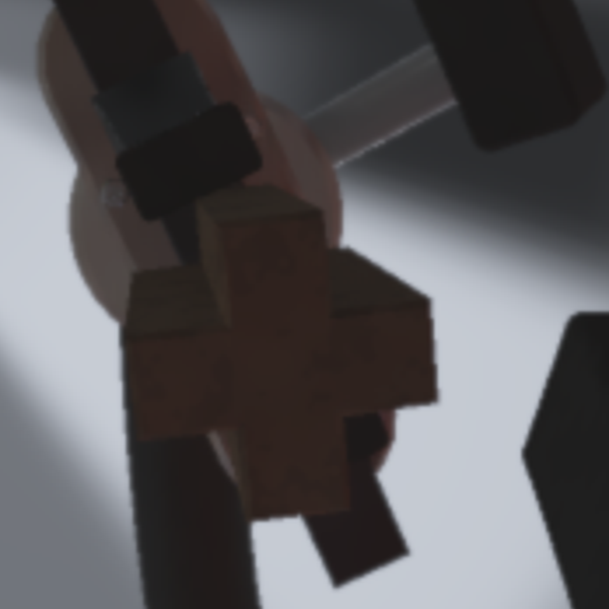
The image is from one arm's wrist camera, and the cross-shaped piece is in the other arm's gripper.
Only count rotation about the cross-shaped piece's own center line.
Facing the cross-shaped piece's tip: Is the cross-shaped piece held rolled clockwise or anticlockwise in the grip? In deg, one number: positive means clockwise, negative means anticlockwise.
19
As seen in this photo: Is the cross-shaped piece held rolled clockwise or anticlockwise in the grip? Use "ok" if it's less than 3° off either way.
Clockwise
